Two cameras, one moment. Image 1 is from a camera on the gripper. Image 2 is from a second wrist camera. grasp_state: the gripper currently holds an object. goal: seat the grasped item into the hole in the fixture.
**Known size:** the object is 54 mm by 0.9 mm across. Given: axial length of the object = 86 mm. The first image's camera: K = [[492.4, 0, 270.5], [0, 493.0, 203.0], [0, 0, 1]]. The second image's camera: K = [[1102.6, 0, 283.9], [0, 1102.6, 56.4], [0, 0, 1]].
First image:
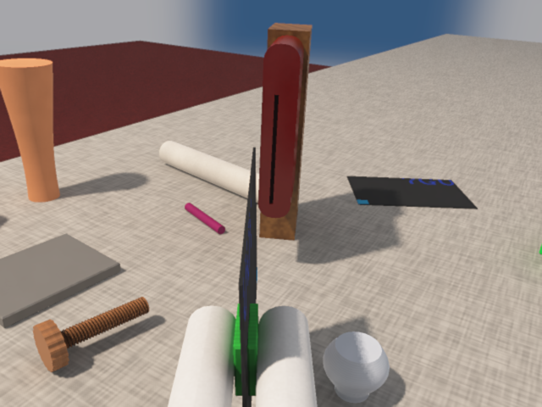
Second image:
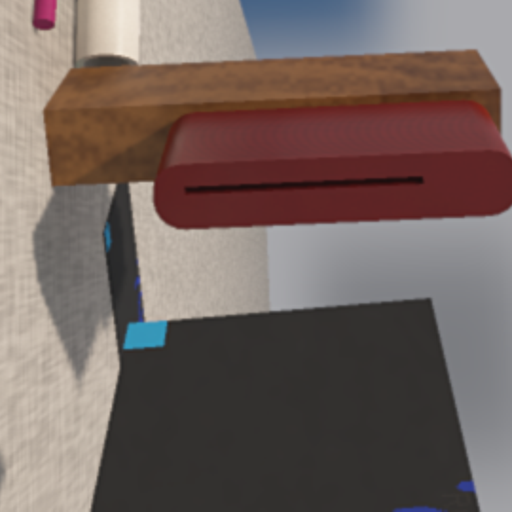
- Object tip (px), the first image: [255, 216]
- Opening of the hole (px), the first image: [273, 152]
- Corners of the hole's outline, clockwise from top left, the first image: [274, 95], [278, 95], [273, 203], [269, 203]
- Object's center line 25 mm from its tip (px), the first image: [253, 249]
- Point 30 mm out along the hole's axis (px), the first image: [267, 174]
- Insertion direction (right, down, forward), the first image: [0.10, -0.41, 0.91]
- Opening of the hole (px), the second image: [303, 185]
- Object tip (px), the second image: [279, 312]
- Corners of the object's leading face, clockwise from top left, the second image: [136, 322], [423, 297], [423, 302], [137, 326]
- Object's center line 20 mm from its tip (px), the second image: [280, 384]
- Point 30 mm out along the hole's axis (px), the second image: [306, 242]
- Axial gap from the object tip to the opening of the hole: 60.0 mm
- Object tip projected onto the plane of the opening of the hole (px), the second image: [280, 183]
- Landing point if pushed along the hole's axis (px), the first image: [271, 162]

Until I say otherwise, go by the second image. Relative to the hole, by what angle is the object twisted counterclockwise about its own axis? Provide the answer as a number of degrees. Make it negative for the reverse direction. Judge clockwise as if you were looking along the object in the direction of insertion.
3

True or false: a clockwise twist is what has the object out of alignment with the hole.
False

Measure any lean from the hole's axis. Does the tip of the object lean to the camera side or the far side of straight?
It leans to the camera side, by 6°.

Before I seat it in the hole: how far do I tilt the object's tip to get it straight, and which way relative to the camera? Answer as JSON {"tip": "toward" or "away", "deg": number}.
{"tip": "away", "deg": 6}

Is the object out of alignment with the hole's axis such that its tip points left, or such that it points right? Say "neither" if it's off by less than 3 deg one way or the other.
neither

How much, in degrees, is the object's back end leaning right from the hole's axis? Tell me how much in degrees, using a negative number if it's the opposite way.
0
